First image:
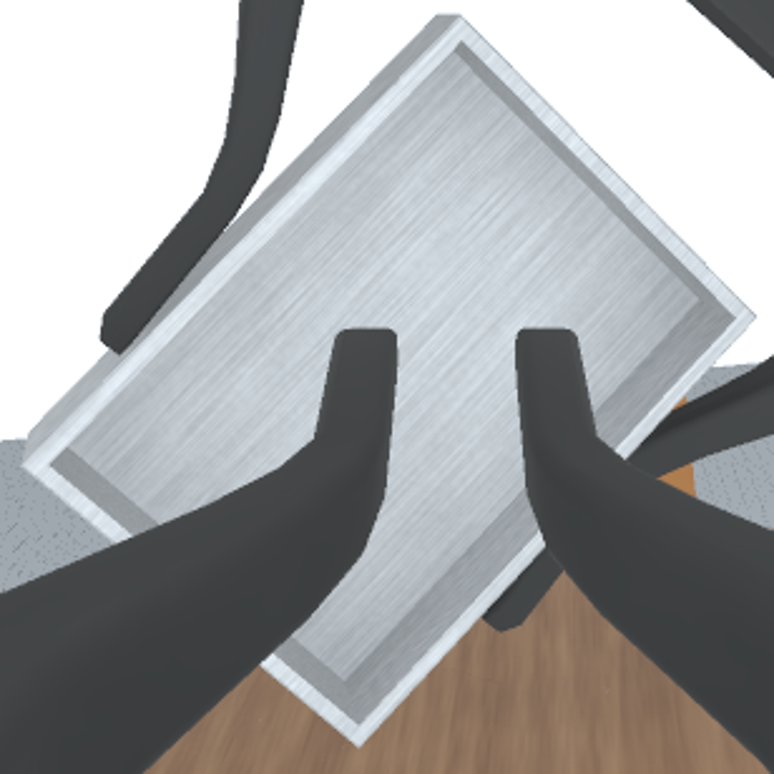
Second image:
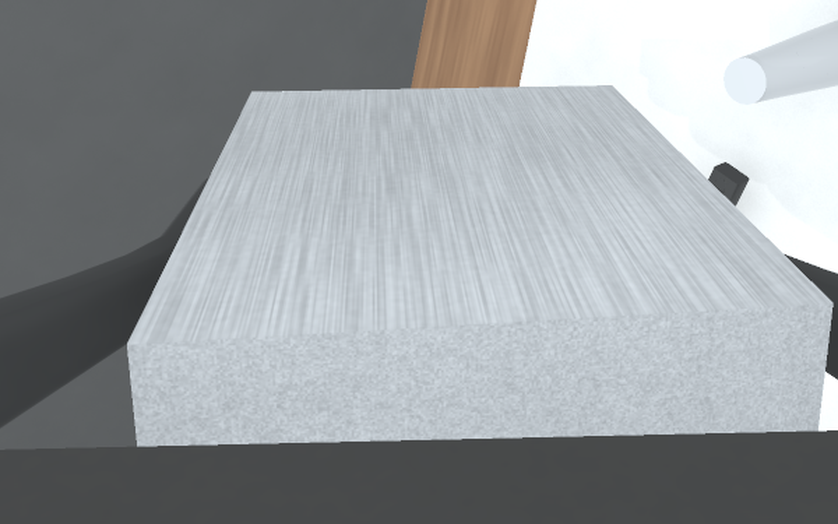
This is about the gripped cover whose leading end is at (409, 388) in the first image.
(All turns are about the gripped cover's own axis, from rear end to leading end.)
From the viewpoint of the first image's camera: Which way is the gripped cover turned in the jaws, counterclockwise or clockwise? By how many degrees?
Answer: clockwise, 5°
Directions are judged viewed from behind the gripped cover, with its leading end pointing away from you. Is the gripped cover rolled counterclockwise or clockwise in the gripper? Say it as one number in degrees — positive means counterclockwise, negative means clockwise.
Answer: 5
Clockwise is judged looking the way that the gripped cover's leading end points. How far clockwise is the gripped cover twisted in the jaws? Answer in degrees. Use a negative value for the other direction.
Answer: -5
